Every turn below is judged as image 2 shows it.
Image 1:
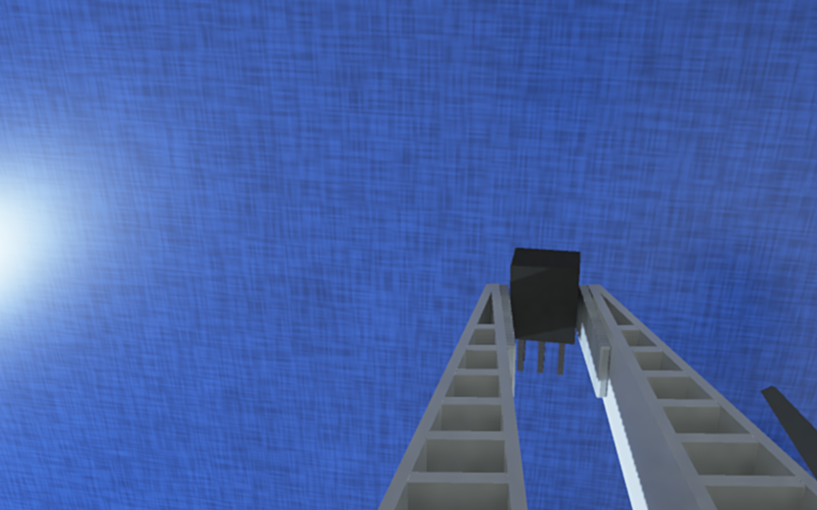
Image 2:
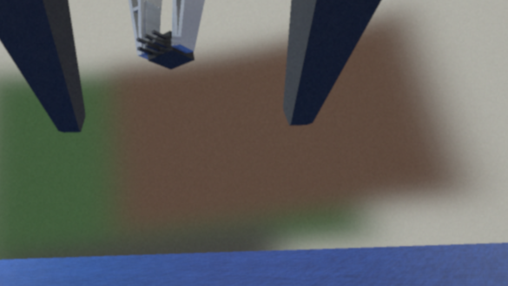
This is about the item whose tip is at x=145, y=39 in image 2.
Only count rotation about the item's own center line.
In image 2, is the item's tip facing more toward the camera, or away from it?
Toward
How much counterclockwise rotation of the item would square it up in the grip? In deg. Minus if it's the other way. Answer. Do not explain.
-9
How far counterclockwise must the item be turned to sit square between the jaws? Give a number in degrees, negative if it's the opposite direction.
-9
